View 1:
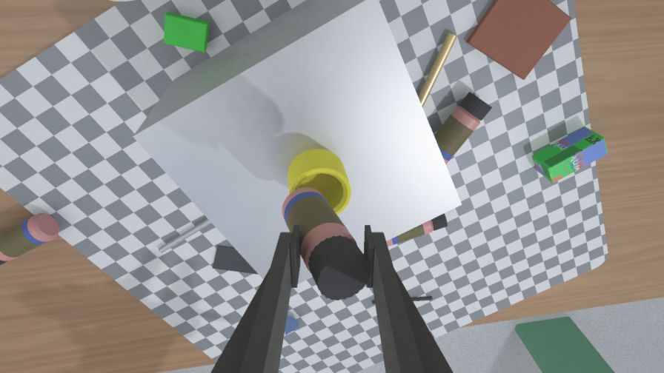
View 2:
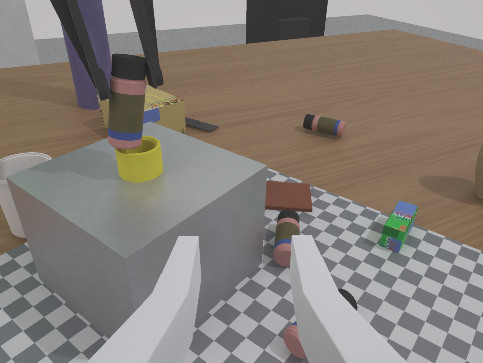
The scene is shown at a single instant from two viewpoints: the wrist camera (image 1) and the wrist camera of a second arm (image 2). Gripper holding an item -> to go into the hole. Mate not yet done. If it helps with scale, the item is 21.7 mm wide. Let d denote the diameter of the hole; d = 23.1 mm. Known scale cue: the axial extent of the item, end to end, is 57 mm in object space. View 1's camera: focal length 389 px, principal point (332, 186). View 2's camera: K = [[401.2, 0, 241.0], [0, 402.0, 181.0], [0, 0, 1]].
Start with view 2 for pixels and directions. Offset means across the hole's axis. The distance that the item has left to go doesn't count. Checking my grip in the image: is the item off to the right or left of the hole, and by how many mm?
Left, 8 mm
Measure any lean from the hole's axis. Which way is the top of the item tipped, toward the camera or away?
away
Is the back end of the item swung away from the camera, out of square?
Yes
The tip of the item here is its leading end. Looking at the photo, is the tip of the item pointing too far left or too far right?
It's pointing too far left.
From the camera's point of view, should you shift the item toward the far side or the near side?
The far side
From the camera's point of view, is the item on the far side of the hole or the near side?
The near side
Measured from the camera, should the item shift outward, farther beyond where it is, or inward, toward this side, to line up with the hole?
Outward
